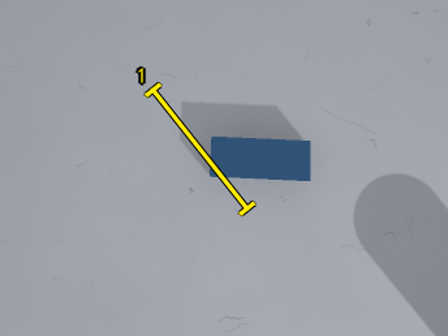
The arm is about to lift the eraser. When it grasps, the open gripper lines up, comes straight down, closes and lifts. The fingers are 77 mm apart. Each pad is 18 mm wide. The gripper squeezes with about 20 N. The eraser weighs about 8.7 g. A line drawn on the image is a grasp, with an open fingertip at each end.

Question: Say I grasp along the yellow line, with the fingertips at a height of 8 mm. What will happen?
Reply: It slips out as the fingers close.
